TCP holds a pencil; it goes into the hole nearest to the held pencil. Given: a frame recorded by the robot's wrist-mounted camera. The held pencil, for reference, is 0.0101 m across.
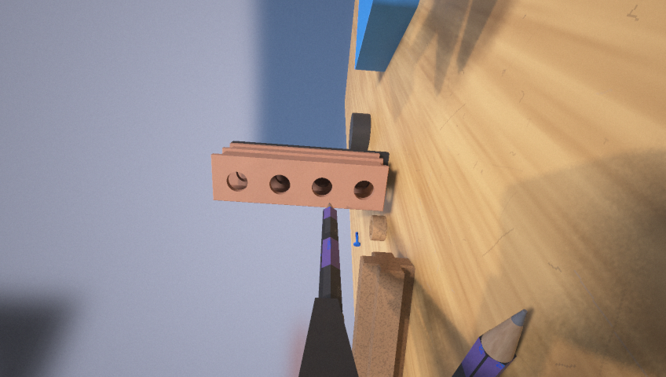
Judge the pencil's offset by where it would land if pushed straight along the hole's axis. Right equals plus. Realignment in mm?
-6 mm
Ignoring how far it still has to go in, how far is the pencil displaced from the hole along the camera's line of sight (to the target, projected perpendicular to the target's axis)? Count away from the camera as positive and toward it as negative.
+5 mm
